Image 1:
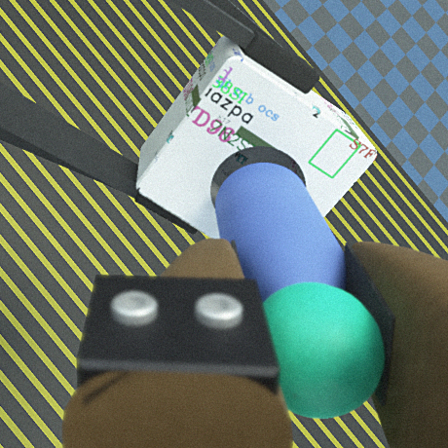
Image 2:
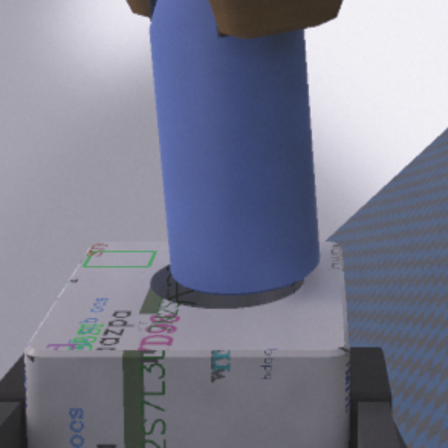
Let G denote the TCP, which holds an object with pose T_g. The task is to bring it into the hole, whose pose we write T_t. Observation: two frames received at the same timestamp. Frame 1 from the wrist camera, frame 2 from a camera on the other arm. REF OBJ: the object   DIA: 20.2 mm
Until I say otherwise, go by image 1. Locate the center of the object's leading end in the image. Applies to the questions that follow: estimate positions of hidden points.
[261, 206]

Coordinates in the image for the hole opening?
[257, 190]

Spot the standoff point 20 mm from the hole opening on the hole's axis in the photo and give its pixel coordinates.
[270, 232]

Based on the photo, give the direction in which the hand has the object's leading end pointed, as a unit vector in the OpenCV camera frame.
[0.10, -0.28, 0.95]

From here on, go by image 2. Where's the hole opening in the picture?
[227, 279]

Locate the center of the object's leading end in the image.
[246, 265]

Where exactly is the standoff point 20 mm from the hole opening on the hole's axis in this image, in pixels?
[226, 131]

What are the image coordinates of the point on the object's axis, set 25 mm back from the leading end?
[231, 85]

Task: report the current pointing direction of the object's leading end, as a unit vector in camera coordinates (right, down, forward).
[0.07, 0.99, 0.15]

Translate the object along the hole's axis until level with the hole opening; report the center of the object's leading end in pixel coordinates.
[246, 272]

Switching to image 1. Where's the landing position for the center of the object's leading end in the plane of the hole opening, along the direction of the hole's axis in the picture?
[261, 204]

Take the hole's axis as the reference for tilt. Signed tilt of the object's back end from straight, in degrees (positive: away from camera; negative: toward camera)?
-4°

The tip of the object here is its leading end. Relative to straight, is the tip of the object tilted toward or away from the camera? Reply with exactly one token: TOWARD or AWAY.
AWAY

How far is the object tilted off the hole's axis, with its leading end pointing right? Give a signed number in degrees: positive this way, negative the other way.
-1

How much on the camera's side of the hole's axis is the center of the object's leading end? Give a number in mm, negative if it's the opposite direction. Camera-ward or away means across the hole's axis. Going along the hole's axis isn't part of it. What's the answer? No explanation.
-3.5

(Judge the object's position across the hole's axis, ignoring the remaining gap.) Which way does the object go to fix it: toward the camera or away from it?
Toward the camera, 3.5 mm.

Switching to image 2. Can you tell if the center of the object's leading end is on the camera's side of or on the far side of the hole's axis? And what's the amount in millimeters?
Far side, 2.5 mm

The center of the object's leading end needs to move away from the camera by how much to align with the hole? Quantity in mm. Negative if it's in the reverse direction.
-2.5
